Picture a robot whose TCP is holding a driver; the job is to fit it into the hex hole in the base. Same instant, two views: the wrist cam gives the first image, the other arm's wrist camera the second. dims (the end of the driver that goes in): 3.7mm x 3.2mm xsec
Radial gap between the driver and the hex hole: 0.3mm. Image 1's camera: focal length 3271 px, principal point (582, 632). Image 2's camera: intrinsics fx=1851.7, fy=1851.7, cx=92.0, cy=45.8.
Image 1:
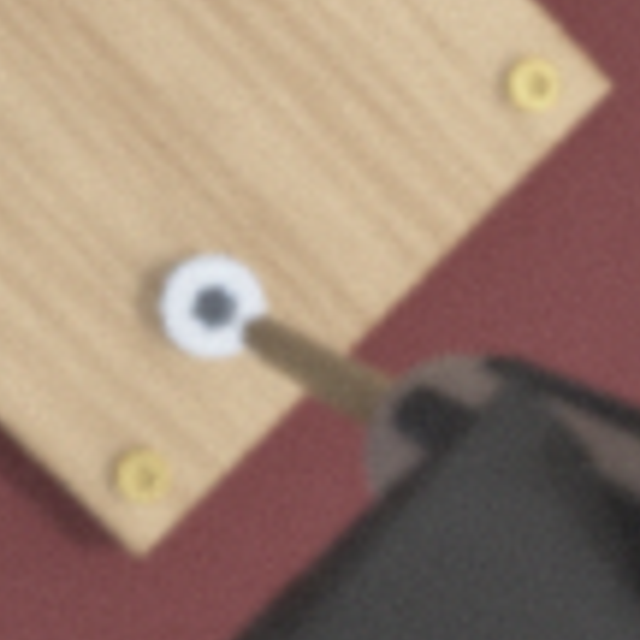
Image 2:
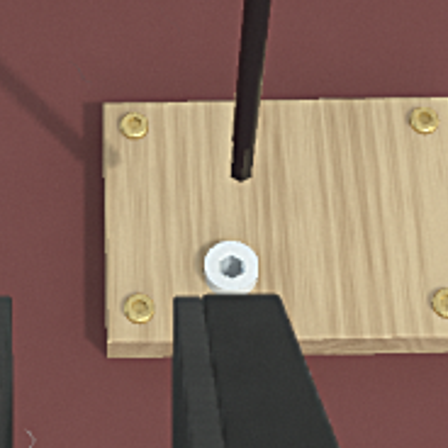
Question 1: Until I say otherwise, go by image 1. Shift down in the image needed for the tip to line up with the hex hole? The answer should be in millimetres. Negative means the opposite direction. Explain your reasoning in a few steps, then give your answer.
Tip at (259, 334), hex hole at (213, 307)
Gap along the axis ≈ 31.3 mm
Pushed straight in, it lands at (213, 306)
Its miss has a component of 0.1 px up in the image
Scale that way ≈ 11.07 px/mm
Offset = 0.1 / 11.07 = 0.0 mm
Final answer: 0.0
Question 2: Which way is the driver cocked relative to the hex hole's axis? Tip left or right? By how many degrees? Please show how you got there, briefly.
Tip at (259, 334)
50 mm back along its center line: (356, 391)
If it were straight, that would be at (359, 394)
The difference has a component of 2.7 px left
At about 14.82 px/mm, that's 2.7 / 14.82 = 0.2 mm
Its tail end leans asin(0.2 / 50) = 0° that way
Final answer: 0°
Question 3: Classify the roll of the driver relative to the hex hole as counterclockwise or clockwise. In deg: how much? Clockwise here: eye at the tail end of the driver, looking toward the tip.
Can't tell exactly from this view: somewhere between 15° clockwise and 13° counterclockwise. A closer look or another angle would help.
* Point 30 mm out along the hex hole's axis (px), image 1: (257, 333)
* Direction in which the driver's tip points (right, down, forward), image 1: [-0.22, -0.16, 0.96]
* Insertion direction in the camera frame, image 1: [-0.23, -0.17, 0.96]
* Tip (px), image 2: (240, 172)
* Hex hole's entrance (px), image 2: (231, 265)
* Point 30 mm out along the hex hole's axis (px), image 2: (240, 177)
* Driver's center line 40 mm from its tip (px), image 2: (255, 25)
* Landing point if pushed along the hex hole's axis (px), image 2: (231, 265)
